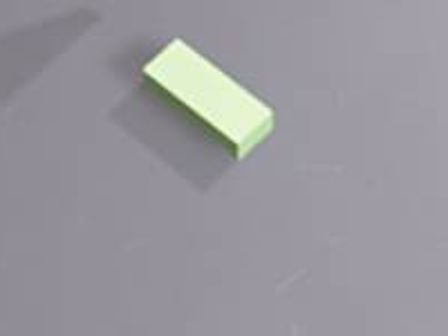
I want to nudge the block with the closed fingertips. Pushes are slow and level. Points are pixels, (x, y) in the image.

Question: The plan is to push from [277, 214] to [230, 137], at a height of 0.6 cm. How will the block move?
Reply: It slides along with almost no turn.

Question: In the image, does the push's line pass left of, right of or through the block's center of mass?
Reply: Through it

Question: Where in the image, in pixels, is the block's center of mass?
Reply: [207, 99]
